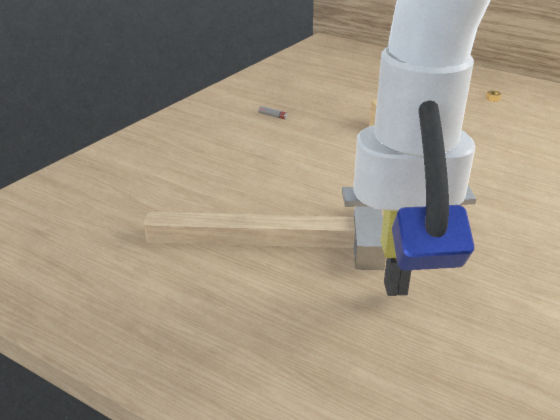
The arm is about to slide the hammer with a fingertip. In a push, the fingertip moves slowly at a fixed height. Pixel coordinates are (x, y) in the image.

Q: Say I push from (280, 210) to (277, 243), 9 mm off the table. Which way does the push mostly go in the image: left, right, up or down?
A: down

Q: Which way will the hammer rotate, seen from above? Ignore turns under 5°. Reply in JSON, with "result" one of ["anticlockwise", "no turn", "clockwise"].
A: {"result": "anticlockwise"}
